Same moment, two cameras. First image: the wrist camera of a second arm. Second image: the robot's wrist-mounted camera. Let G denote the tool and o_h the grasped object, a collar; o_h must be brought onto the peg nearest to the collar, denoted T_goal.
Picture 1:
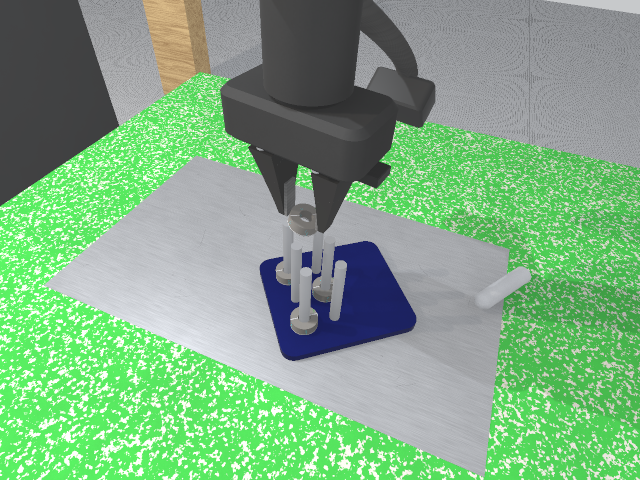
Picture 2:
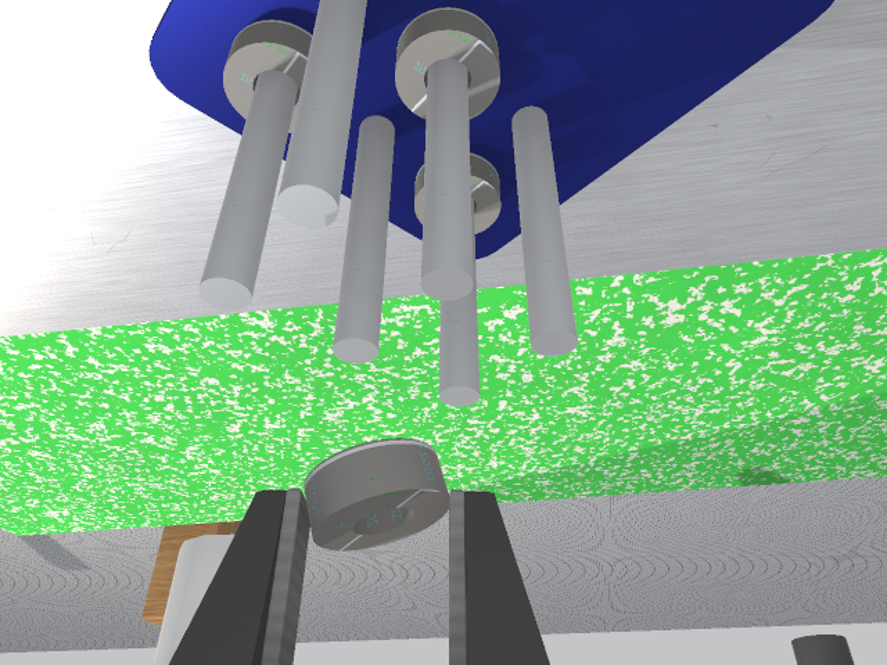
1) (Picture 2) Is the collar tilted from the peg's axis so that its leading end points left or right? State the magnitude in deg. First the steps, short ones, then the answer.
Leading end at [371, 471]
10 mm back along its center line: [386, 535]
If it were straight, that would be at [366, 538]
The difference has a component of 19.7 px right
At about 7.11 px/mm, that's 19.7 / 7.11 = 2.8 mm
Its rear end leans asin(2.8 / 10) = 16° that way, so its leading end points left
So: Left, 16 degrees
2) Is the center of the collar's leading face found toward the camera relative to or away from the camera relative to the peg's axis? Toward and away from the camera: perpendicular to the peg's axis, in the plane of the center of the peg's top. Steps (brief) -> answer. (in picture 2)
Picture 2: leading end at [371, 471], peg at [355, 351]
Picture 1: leading end at [303, 223], peg at [296, 245]
Let g be the gap along the axis, d the offset away from picture 2's camera, and s the offset to the right in picture 2
s ≈ 4.1 mm
In picture 2 it looks 17.7 mm out along the axis: 0.84 g + 0.55 d - 0.01 s = 17.7
In picture 1 it looks 14.1 mm out along the axis: 0.7 g - 0.53 d - 0.48 s = 14.1
Solving: g = 22.0 mm, d = -1.3 mm
So: Toward
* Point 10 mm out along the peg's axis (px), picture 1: [296, 235]
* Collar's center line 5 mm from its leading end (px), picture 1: [305, 218]
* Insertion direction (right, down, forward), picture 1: [-0.05, 0.71, 0.70]
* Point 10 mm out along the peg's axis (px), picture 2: [350, 403]
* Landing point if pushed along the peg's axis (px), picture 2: [380, 348]
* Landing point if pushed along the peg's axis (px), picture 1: [302, 247]
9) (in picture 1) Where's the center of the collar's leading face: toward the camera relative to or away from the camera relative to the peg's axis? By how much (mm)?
Toward, 1.7 mm
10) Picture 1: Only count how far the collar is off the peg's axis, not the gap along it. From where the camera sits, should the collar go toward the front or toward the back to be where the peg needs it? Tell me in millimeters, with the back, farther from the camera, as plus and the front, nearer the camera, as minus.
+1.7 mm
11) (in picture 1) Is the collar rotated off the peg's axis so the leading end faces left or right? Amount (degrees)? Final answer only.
Left, 14 degrees
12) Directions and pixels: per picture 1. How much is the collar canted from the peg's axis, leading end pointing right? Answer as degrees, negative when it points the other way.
-14
